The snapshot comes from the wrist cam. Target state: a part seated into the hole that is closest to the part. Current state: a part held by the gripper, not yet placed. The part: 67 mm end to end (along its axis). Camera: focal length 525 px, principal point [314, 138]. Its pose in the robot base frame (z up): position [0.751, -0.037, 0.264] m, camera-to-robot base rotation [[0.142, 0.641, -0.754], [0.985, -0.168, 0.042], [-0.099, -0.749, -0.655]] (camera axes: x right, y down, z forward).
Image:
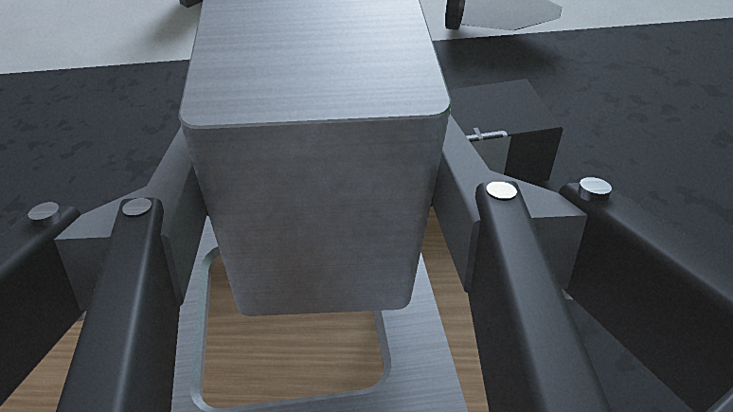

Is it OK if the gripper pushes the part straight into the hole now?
Not yet. Tilt the part's upper end 3° left and 6° farther from the camera, pivoting on its bottom. Twist it 4° counterclockwise, as seen from its upper end. Shift the part 13.2 mm left and 7.6 mm closer to the camera. Then guide it straight in.
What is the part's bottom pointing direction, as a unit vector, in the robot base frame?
[-0.10, -0.05, -0.99]
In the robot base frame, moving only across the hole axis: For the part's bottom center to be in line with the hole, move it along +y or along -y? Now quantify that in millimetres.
-y, 12.9 mm
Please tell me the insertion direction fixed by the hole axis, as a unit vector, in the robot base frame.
[0.00, 0.00, -1.00]
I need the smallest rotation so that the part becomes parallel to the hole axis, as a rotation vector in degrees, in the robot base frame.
[3, -6, 0]
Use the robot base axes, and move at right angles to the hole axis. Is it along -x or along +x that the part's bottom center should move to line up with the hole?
+x
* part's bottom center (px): [320, 237]
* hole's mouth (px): [287, 308]
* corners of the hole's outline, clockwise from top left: [208, 250], [358, 230], [387, 382], [195, 408]
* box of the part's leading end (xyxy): [235, 173, 413, 317]
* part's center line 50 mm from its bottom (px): [314, 105]
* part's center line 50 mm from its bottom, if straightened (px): [299, 92]
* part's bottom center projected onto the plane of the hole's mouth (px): [326, 277]
